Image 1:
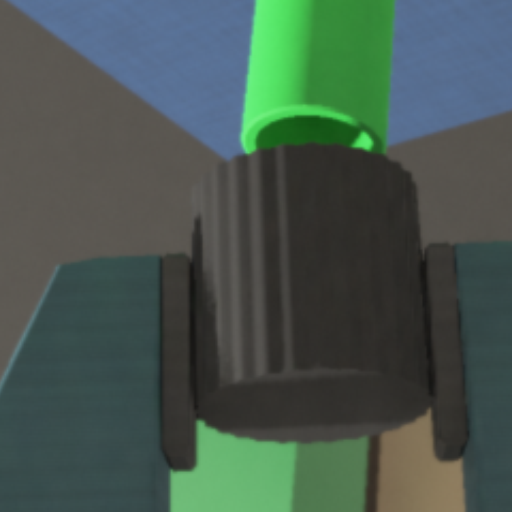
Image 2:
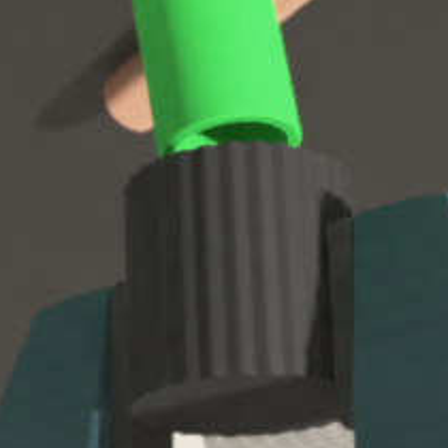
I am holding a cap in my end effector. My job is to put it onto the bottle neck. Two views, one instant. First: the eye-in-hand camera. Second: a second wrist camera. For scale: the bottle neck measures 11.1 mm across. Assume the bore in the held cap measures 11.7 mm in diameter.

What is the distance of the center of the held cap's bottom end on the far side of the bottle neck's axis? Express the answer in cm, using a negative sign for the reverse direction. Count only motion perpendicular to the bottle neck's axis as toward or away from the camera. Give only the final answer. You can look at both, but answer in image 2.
-0.10
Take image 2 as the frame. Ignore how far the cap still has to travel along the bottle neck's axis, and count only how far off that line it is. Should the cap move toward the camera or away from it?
away
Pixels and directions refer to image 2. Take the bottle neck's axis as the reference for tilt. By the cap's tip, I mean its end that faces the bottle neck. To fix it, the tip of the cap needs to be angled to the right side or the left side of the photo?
It needs to be angled to the left side.
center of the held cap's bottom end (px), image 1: [304, 196]
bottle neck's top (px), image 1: [314, 146]
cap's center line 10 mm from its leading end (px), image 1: [309, 318]
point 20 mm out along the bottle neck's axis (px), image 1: [293, 390]
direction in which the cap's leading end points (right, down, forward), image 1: [-0.04, -0.92, 0.40]
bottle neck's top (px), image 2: [230, 150]
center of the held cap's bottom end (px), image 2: [237, 190]
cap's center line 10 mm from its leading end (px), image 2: [243, 316]
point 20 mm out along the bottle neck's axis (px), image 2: [276, 396]
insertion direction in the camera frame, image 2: [-0.16, -0.91, 0.37]
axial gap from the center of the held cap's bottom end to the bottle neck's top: 0.39 cm
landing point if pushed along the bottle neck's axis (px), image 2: [229, 144]
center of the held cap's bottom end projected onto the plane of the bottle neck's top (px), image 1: [307, 152]
